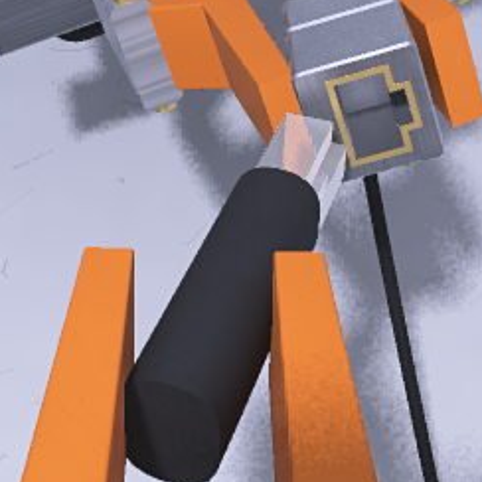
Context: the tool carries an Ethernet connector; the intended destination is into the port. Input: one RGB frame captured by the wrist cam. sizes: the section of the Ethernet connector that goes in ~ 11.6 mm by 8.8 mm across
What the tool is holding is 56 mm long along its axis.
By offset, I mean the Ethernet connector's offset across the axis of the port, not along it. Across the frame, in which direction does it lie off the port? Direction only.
left

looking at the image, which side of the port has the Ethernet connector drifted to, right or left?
left

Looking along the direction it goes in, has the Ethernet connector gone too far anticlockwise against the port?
No

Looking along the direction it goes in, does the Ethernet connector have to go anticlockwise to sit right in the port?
Yes

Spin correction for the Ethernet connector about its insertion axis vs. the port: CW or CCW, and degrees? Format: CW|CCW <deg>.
CCW 21

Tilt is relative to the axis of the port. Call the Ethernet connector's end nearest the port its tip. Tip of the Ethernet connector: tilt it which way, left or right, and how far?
19° to the left

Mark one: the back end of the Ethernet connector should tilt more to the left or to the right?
right

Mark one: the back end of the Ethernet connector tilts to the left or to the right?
left

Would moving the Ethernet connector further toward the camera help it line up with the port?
Yes
